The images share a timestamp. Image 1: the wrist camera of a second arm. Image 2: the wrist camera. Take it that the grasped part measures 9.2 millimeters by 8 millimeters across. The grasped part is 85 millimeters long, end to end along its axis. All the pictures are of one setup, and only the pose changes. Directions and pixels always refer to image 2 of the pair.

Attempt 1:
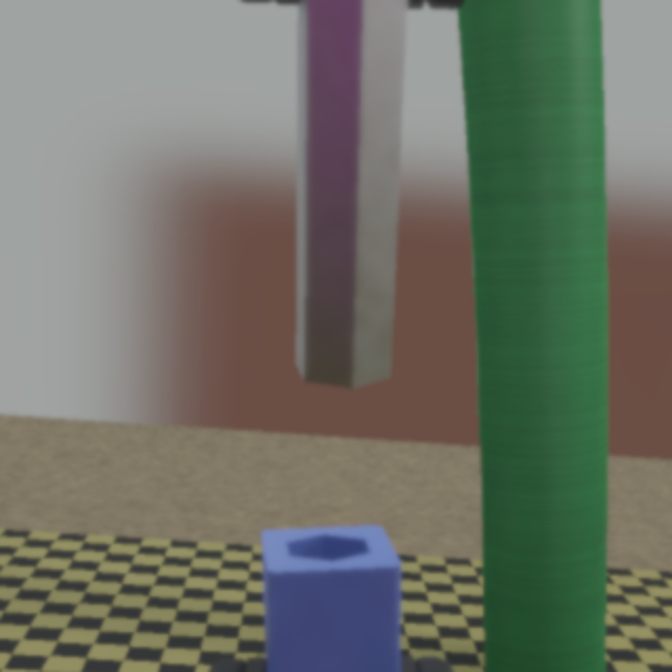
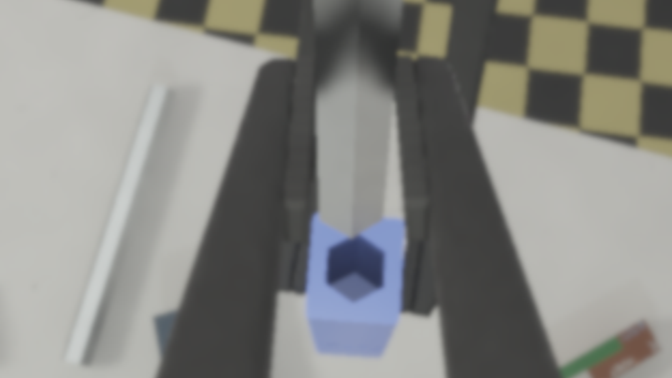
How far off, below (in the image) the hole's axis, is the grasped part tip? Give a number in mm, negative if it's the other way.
-5
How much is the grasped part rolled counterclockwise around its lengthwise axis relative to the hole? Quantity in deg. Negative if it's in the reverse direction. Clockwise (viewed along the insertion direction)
5
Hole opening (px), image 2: (355, 267)
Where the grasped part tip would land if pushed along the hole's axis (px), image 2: (350, 228)

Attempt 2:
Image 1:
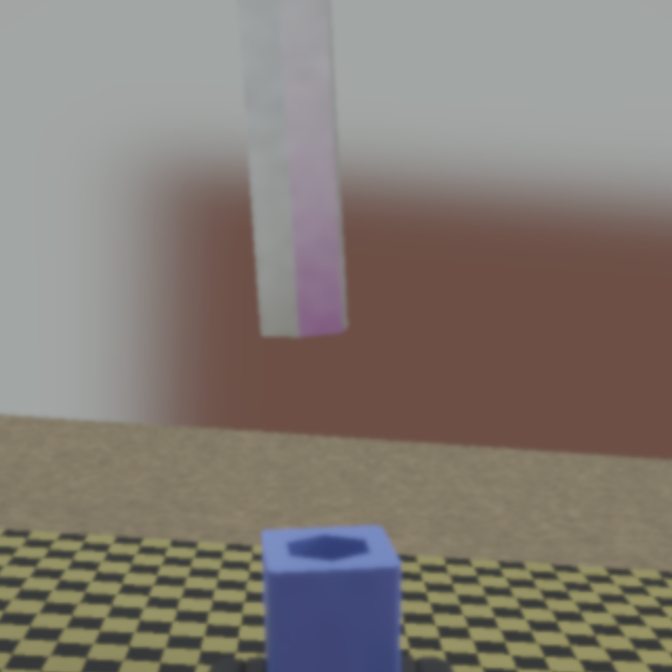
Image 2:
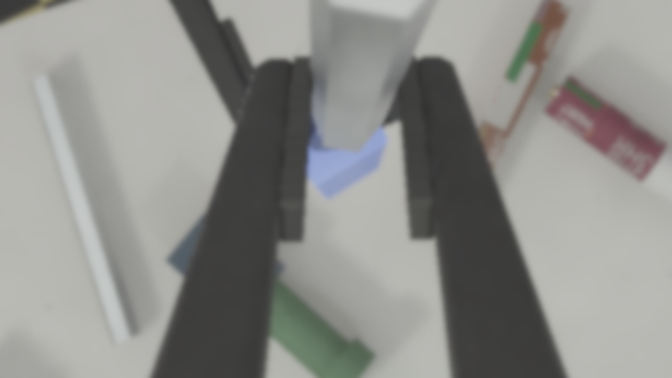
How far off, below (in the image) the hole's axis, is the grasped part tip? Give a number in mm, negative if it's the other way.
2
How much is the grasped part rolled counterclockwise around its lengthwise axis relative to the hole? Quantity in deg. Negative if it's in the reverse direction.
-12
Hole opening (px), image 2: (328, 122)
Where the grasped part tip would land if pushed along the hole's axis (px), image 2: (347, 133)

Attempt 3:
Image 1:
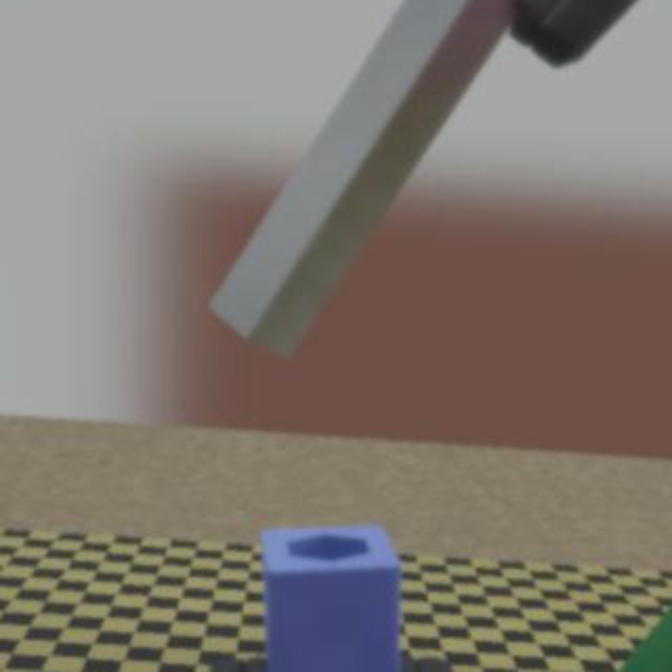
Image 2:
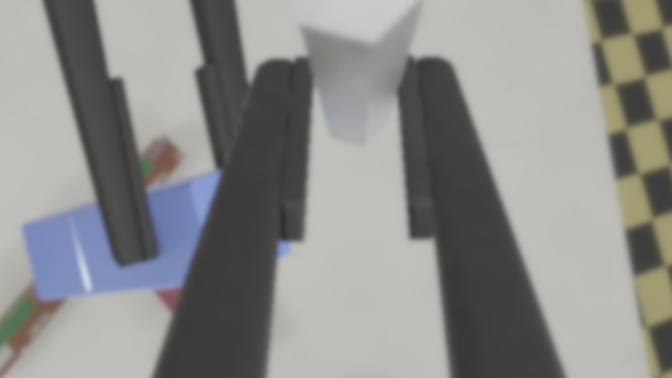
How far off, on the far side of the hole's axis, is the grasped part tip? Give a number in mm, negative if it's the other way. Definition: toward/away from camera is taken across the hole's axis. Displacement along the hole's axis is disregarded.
6
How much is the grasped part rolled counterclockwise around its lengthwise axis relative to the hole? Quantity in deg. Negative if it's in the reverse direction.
-4
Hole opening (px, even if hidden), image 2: (241, 218)
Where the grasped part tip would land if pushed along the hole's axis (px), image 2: (265, 138)

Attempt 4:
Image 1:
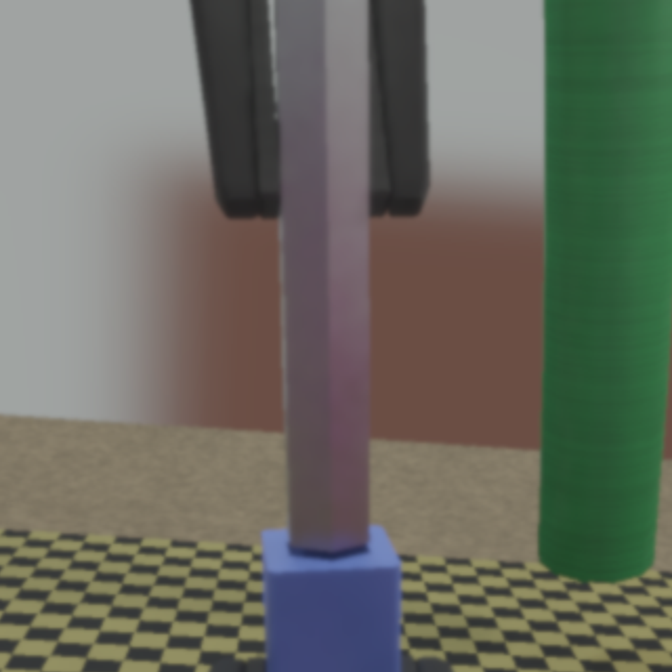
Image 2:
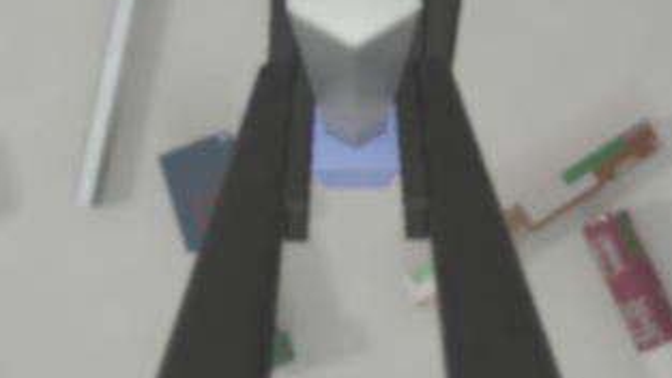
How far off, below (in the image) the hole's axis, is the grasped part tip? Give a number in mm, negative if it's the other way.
0
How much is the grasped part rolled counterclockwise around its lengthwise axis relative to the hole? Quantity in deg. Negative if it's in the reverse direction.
0
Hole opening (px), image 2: (355, 113)
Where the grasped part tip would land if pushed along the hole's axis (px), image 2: (355, 113)

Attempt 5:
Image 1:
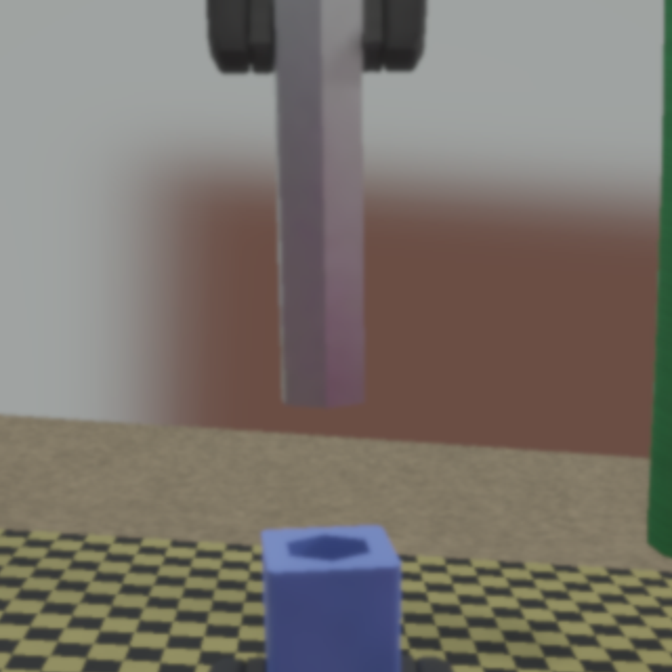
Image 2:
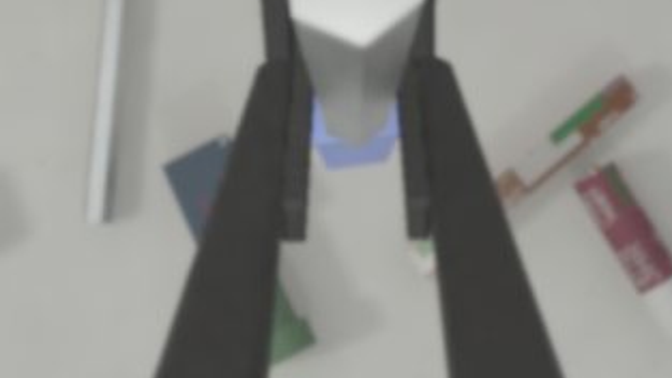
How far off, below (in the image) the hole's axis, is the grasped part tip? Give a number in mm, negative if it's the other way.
5
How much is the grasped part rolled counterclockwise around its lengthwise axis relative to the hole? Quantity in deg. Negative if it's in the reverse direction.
0
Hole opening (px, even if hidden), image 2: (351, 89)
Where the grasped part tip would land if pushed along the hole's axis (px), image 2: (355, 123)
